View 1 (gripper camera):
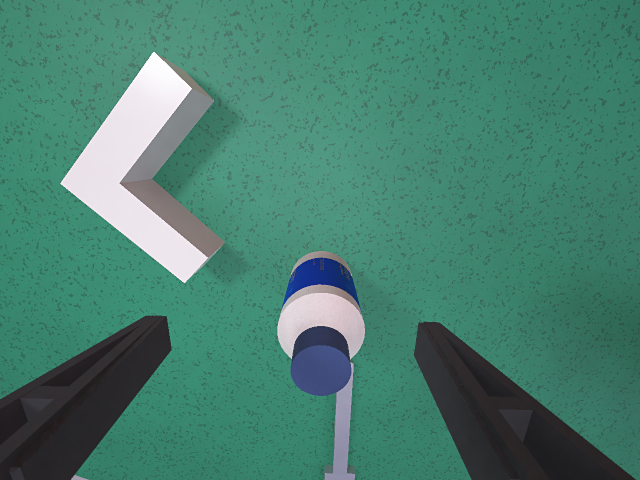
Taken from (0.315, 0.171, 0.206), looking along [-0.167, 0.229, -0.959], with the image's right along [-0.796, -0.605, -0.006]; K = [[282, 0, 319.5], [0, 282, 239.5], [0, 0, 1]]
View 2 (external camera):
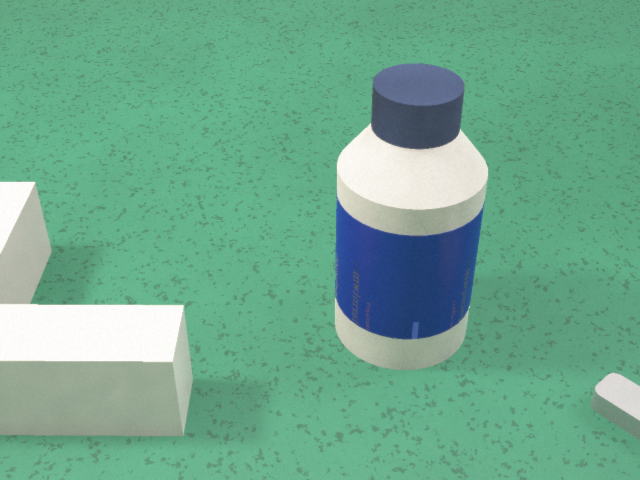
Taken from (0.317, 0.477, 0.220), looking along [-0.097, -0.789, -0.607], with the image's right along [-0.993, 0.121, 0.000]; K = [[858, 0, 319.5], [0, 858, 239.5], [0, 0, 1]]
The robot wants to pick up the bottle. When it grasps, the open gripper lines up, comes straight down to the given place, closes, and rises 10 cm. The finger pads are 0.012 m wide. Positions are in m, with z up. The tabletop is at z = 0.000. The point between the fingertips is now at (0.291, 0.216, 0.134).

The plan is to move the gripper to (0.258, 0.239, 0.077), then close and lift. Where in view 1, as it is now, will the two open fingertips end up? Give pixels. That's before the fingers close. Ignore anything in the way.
(259, 329) and (398, 333)

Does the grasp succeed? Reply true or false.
true
